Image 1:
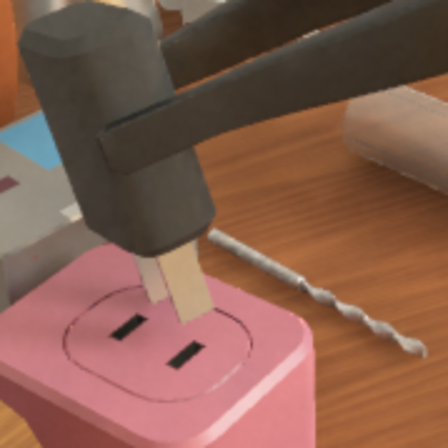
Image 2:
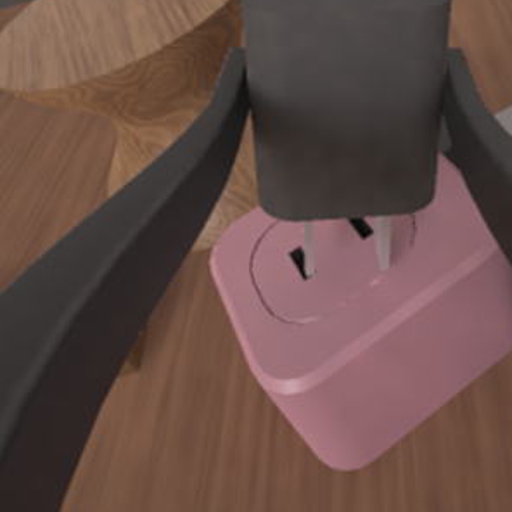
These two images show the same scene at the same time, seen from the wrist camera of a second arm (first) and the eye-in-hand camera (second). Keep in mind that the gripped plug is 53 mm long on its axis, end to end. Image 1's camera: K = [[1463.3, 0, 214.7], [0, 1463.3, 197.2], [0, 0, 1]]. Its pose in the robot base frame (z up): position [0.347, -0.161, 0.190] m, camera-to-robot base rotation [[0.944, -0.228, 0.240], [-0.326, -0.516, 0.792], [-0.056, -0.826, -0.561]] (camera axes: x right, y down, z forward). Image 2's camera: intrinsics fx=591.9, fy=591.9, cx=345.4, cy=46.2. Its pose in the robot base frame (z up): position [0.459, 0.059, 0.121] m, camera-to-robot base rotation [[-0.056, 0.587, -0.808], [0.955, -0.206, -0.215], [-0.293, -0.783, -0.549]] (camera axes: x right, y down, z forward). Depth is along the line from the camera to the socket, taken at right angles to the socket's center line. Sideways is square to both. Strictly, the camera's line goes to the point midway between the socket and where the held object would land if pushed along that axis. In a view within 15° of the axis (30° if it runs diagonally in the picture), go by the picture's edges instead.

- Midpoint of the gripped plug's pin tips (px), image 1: (181, 306)
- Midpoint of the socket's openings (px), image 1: (156, 340)
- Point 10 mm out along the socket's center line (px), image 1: (152, 294)
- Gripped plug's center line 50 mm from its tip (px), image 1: (83, 36)
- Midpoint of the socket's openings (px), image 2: (331, 243)
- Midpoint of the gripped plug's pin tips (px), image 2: (345, 260)
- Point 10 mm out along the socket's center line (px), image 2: (313, 209)
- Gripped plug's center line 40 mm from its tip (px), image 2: (345, 57)
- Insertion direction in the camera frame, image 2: [0.29, 0.78, 0.55]
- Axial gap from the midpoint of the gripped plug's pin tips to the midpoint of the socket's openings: 3 mm
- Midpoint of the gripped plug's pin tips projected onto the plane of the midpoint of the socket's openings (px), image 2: (350, 268)
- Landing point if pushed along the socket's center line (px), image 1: (182, 318)
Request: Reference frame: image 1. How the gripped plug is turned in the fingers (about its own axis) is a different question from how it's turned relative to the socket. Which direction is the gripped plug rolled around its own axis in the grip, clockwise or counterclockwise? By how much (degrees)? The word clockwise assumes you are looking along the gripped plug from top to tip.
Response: Counterclockwise, 5 degrees
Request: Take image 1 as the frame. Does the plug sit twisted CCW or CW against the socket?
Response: It sits twisted 22° CW.
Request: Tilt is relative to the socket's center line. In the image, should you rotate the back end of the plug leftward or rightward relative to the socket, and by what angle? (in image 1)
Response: Rightward, 14°
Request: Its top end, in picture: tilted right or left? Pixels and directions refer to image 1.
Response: left
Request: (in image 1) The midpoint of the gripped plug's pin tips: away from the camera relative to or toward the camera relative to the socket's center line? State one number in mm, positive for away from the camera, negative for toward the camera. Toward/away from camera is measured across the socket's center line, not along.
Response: 5
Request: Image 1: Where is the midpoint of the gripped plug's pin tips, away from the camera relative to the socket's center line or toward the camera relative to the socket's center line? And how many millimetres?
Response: Away, 5 mm
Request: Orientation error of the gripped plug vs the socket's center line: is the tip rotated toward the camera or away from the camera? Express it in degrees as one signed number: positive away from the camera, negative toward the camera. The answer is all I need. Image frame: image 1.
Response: -14
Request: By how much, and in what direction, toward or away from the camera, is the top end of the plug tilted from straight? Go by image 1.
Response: 14° away from the camera
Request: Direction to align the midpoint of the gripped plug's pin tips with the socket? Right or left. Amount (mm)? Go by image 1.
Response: Left, 5 mm
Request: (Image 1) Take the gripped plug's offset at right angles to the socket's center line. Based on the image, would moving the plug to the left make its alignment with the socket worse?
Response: No
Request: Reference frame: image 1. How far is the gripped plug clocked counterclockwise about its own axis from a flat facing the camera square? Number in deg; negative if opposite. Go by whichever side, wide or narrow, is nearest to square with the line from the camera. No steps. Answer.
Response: 17
